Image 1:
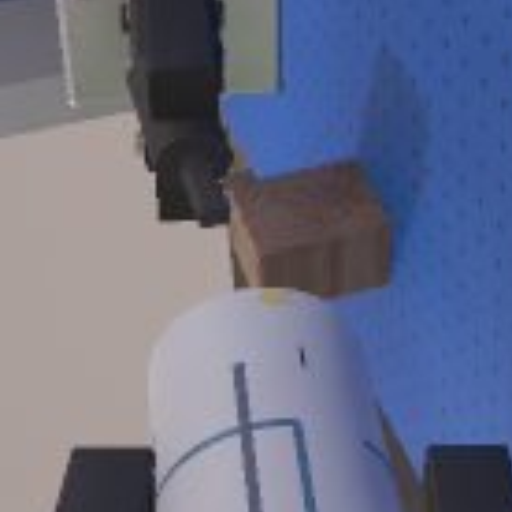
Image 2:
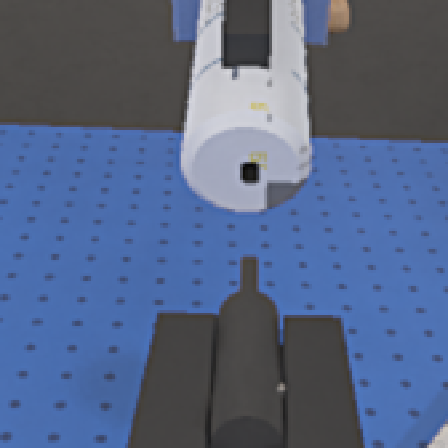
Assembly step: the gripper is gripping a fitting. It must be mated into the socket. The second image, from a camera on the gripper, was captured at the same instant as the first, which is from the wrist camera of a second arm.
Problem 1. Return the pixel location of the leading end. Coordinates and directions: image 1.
(214,218)
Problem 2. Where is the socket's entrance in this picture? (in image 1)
(260,362)
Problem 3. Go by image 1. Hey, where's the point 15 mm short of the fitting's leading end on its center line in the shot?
(191,155)
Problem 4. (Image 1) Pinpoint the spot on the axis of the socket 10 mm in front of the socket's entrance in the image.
(252,303)
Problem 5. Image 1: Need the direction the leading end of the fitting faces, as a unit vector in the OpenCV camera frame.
[0.27, 0.57, -0.78]
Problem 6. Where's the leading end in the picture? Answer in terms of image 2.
(249,265)
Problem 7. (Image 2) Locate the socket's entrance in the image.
(250,172)
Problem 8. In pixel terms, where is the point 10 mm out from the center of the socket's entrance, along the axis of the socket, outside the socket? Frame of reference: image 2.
(248,208)
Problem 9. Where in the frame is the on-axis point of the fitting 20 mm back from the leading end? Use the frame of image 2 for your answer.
(248,351)
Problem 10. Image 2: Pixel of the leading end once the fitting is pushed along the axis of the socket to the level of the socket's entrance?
(252,158)
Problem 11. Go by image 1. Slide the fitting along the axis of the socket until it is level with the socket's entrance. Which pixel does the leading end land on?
(231,367)
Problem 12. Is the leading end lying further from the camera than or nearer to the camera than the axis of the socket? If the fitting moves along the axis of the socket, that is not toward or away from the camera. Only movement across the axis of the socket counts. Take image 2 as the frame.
nearer
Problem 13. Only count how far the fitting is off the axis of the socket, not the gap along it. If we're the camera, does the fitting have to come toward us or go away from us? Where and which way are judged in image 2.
away from us
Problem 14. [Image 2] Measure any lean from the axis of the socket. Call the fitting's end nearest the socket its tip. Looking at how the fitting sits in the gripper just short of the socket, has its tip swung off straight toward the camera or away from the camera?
Its tip has swung 8° away from the camera.
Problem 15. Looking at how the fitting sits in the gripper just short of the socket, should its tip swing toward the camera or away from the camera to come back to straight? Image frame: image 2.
Its tip should swing 8° toward the camera.
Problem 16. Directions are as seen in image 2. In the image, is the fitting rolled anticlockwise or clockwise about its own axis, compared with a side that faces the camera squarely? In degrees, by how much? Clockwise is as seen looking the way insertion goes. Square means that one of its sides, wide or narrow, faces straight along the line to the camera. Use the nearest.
Can't tell exactly from this view: somewhere between 22 degrees clockwise and 13 degrees anticlockwise. A closer look or another angle would help.
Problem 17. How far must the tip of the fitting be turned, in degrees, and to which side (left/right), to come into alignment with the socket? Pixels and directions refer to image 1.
8 degrees, left
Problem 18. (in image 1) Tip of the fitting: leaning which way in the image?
Right
